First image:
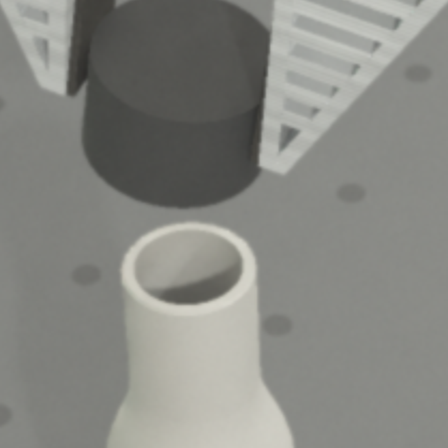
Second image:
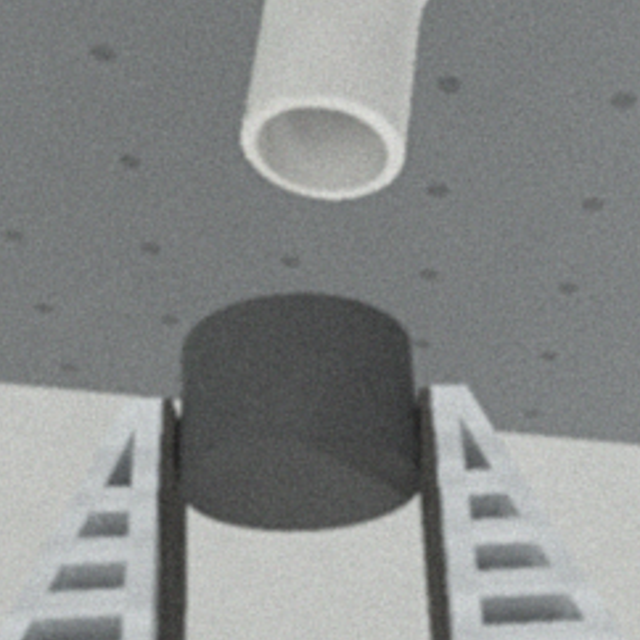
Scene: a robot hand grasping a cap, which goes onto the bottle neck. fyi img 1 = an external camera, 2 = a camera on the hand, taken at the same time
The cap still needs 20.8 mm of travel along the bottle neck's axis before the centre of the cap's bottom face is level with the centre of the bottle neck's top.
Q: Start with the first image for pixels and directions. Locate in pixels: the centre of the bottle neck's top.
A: (188, 266)
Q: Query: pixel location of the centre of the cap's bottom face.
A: (174, 143)
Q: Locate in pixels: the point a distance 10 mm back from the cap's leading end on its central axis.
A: (183, 78)
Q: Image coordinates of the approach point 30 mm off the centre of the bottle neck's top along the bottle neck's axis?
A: (176, 67)
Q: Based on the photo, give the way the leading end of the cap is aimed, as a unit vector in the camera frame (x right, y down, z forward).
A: [-0.12, 0.71, 0.69]
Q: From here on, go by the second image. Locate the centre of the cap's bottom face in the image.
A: (297, 351)
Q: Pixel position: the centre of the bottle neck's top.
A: (322, 151)
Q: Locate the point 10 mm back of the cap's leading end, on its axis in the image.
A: (300, 452)
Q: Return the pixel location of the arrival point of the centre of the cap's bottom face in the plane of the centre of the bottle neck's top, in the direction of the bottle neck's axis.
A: (324, 165)
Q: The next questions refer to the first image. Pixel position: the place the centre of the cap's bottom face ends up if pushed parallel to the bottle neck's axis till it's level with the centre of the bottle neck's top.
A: (182, 279)
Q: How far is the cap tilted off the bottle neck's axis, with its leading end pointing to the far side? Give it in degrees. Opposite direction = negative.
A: 4
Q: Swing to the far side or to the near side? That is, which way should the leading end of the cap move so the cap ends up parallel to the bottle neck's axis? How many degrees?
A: near side, 4°
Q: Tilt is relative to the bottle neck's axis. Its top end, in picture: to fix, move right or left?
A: left
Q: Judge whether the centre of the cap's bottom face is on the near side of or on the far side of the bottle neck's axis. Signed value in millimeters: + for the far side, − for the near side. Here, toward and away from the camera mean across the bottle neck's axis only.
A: -2
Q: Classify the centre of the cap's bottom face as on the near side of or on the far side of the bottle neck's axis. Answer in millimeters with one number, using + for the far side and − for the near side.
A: -2
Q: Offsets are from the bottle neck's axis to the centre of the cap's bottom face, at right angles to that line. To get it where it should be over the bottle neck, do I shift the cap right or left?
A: right
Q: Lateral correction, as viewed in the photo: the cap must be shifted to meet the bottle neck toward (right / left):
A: Right
